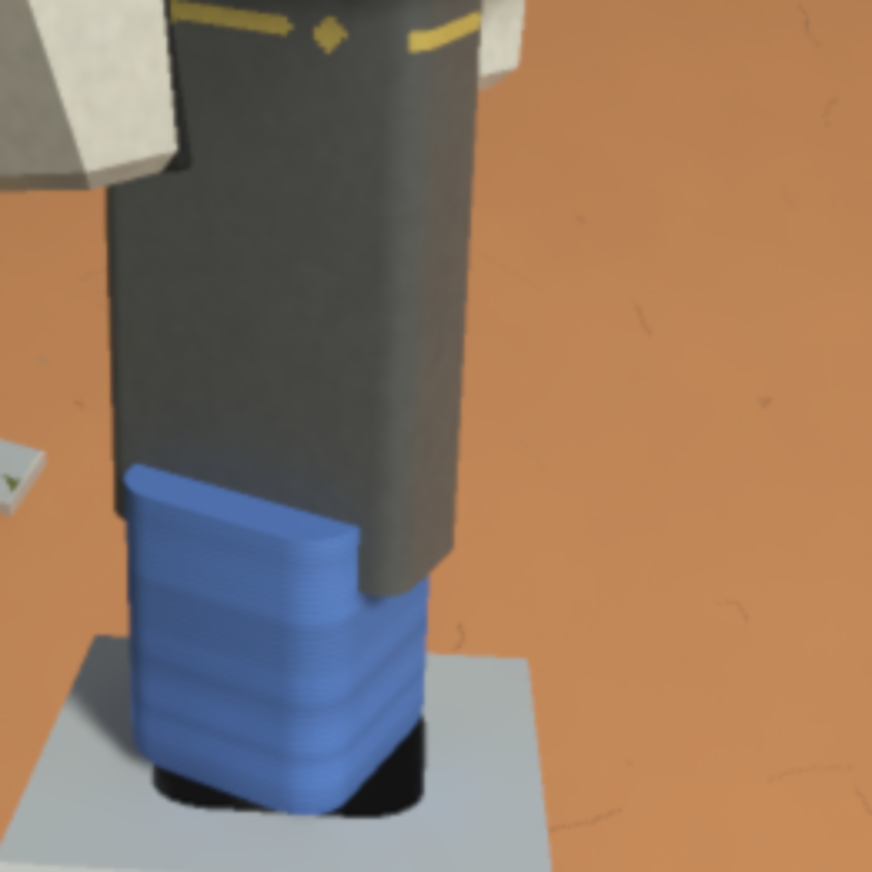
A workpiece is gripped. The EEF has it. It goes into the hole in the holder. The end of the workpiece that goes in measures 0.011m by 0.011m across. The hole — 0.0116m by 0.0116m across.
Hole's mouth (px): (293, 747)
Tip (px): (279, 729)
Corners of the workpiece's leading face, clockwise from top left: (121, 752), (243, 645), (431, 707), (322, 827)
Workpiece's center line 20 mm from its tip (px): (283, 329)
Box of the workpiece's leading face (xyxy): [121, 645, 431, 827]
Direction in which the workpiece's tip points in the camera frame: [-0.02, 0.92, 0.39]
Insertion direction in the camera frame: [-0.04, 0.97, 0.26]
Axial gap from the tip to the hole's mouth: 0.0010 m
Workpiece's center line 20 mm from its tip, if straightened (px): (292, 309)
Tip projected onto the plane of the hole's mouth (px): (279, 749)

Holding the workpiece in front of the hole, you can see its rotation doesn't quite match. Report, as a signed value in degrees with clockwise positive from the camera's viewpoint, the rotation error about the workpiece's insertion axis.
+26 degrees

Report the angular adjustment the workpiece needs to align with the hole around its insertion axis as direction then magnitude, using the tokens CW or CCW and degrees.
CCW 26

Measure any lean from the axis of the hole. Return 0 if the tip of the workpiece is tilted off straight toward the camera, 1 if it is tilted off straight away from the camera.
1

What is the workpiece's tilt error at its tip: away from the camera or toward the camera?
The tip is off by 8° away from the camera.

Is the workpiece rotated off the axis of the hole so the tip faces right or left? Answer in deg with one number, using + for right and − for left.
1

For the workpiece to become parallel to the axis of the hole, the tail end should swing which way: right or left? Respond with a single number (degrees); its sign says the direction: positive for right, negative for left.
1

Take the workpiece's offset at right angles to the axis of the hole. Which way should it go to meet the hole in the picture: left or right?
Right

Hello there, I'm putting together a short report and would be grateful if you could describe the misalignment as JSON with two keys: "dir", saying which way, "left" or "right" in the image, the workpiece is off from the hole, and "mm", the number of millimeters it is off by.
{"dir": "left", "mm": 0.7}

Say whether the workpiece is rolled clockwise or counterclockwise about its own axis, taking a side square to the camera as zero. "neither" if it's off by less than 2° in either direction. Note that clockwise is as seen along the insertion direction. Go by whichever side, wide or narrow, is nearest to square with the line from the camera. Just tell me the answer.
Clockwise
